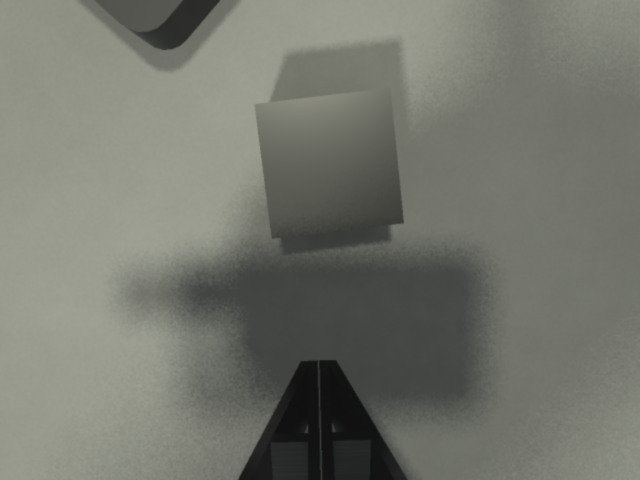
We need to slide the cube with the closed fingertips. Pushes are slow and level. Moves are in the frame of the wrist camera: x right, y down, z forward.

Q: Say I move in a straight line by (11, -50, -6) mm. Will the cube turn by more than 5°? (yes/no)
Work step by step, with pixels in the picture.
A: The push goes from (319, 386) to (372, 147).
In the picture, it goes mostly up.
The center of mass is at (328, 164).
The push's line passes right of the center of mass.
Pushing up, right of the center of mass, turns it counterclockwise.
Answer: yes

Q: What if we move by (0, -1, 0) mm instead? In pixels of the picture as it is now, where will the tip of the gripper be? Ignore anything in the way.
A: (319, 382)

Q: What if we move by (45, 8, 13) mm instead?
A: (511, 408)

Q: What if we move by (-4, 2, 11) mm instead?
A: (300, 383)

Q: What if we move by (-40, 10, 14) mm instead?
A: (147, 416)

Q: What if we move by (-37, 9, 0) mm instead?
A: (142, 428)
